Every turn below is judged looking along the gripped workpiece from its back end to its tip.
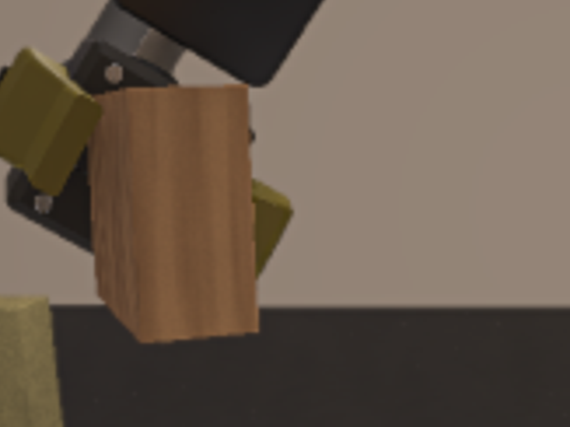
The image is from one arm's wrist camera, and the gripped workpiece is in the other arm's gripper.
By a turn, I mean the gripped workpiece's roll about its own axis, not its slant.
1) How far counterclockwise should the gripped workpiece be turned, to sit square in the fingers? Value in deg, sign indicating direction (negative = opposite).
32

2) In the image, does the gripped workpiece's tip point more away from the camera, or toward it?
toward
